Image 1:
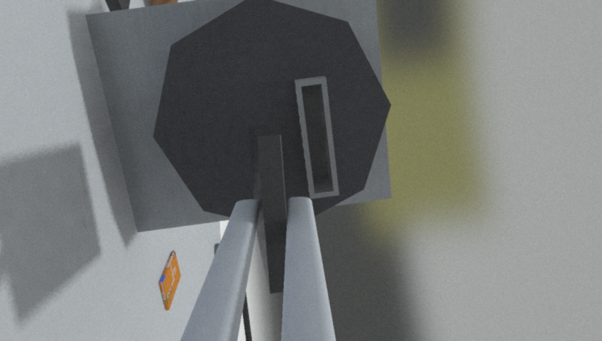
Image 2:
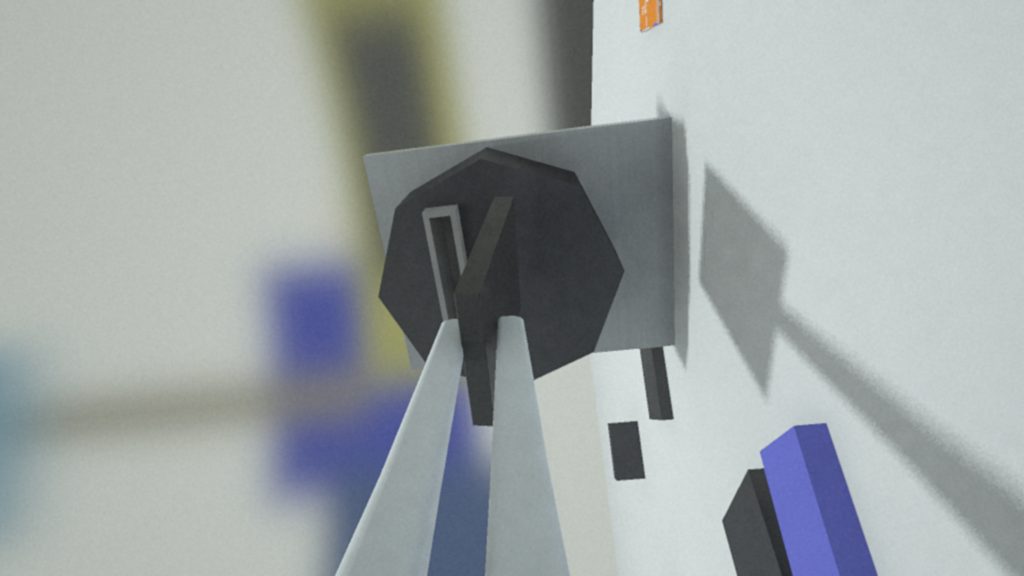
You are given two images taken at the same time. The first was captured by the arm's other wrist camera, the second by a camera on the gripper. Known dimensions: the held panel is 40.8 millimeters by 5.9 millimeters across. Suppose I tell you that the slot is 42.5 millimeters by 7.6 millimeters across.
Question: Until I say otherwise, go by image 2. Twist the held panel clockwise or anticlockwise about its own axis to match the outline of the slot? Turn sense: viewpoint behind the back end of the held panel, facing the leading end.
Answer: anticlockwise
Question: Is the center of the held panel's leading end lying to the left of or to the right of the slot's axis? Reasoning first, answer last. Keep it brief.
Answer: Leading end at (508, 254), slot at (449, 273)
Gap along the axis ≈ 13.0 mm
Pushed straight in, it lands at (509, 242)
Its miss has a component of 50.3 px to the right
Scale that way ≈ 2.8 px/mm
Offset = 50.3 / 2.8 = 18.0 mm
Final answer: right
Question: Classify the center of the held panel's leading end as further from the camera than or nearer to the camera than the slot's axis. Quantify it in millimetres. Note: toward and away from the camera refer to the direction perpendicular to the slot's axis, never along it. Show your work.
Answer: Image 2: leading end at (508, 254), slot at (449, 273)
Image 1: leading end at (260, 181), slot at (317, 140)
Let g be the gap along the axis, d the offset away from image 2's camera, and s the offset to the right in image 2
s ≈ 18.0 mm
In image 2 it looks -12.6 mm out along the axis: 0.39 g + 0.92 d - 0.11 s = -12.6
In image 1 it looks 7.6 mm out along the axis: 0.24 g - 0.81 d - 0.53 s = 7.6
Solving: g = 13.4 mm, d = -17.2 mm
Final answer: 17.2 mm nearer
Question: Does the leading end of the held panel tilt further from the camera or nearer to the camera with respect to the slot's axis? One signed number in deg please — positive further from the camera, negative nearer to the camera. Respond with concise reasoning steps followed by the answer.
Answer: Leading end at (508, 254)
50 mm back along its center line: (481, 347)
If it were straight, that would be at (501, 321)
The difference has a component of 30.9 px further from the camera
At about 3.57 px/mm, that's 30.9 / 3.57 = 8.7 mm
Its back end leans asin(8.7 / 50) = 10° that way, so its leading end points nearer to the camera
Final answer: -10
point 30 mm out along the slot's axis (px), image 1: (324, 161)
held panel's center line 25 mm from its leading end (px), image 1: (265, 193)
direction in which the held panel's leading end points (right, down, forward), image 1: [-0.14, -0.13, 0.98]
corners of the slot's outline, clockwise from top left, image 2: (428, 217), (450, 215), (469, 324), (449, 326)
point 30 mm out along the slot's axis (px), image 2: (436, 308)
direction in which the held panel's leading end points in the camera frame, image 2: [0.13, -0.52, 0.84]
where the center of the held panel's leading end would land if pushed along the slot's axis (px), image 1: (261, 170)
